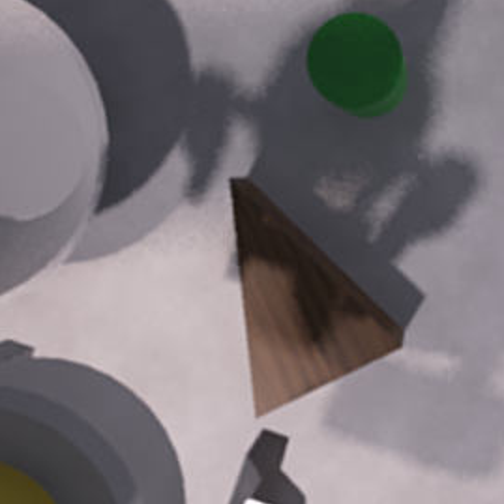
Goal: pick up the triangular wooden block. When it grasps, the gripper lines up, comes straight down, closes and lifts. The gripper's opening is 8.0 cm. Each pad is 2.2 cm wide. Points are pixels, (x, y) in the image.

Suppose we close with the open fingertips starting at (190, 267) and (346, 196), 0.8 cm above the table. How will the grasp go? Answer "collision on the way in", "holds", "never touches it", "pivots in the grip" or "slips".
holds
